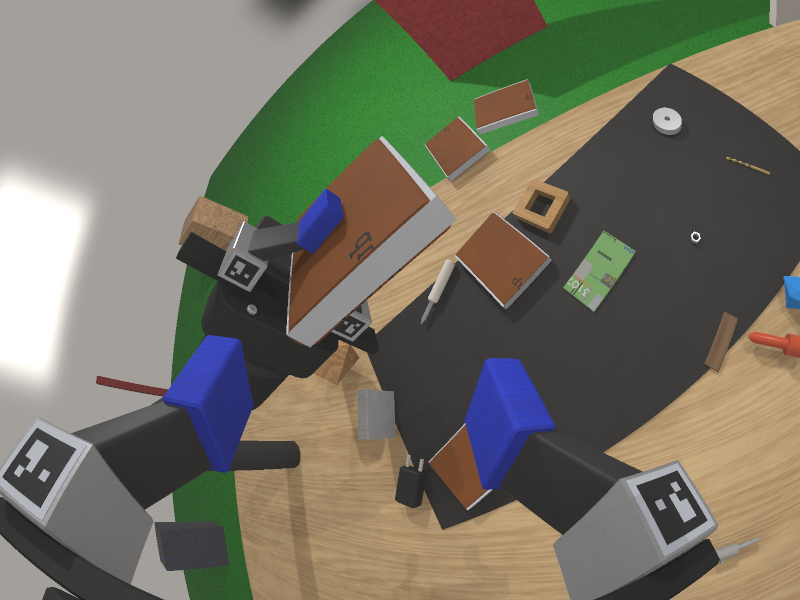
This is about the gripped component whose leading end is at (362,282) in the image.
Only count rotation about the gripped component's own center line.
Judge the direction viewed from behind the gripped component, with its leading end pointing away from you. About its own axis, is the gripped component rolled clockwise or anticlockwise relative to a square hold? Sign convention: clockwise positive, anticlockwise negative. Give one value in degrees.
-5
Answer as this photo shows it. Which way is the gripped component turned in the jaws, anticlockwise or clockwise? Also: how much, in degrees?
clockwise, 5 degrees
